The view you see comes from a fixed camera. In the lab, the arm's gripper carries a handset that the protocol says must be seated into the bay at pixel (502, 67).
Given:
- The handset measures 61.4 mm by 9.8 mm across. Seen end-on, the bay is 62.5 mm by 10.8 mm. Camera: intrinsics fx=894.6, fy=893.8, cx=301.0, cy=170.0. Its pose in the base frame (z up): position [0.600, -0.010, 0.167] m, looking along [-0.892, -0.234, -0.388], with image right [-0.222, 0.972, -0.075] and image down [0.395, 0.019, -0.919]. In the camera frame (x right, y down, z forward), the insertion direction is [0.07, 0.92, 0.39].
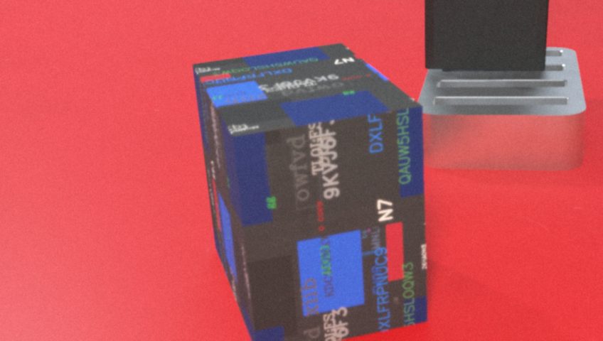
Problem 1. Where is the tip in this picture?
(484, 67)
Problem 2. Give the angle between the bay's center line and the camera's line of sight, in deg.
73 degrees
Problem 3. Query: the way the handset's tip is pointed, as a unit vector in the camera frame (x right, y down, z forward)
[0.07, 0.89, 0.45]
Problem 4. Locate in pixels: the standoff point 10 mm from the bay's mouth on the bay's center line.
(502, 49)
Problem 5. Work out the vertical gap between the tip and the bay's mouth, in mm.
1.1 mm
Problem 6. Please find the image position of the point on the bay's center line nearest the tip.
(502, 65)
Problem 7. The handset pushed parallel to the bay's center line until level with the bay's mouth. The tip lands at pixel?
(484, 69)
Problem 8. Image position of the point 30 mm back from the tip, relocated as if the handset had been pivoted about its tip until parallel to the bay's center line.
(484, 10)
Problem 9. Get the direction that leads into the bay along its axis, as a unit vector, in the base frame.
[0.00, 0.00, -1.00]
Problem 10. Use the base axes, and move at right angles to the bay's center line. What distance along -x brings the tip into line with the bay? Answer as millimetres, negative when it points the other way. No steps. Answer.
+2.3
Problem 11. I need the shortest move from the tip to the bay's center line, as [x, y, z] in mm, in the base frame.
[-2.3, 9.2, 0.0]
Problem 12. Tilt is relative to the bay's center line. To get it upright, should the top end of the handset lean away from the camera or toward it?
away
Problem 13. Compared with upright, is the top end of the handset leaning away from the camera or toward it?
toward
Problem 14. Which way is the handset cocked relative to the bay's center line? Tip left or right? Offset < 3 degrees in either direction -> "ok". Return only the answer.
ok
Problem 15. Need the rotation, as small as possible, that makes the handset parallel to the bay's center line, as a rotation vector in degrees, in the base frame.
[1, -3, 0]
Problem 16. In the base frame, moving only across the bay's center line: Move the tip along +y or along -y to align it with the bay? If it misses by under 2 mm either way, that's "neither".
+y
